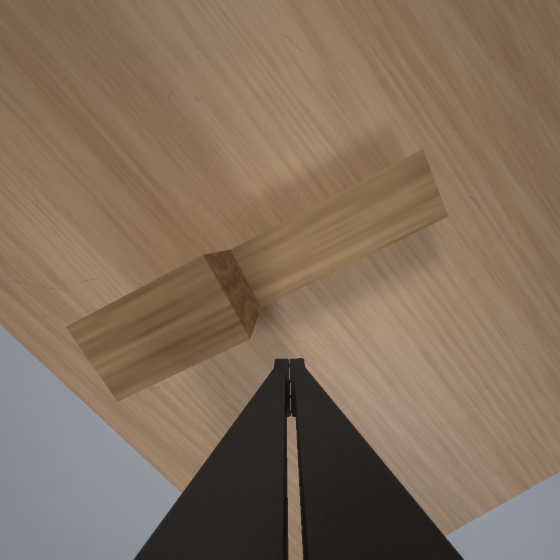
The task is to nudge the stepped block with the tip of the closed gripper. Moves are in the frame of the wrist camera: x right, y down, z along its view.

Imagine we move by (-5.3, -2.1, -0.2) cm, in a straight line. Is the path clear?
No.

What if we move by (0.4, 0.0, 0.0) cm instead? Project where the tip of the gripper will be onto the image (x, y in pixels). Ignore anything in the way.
(297, 374)

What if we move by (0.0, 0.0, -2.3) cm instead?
(293, 397)
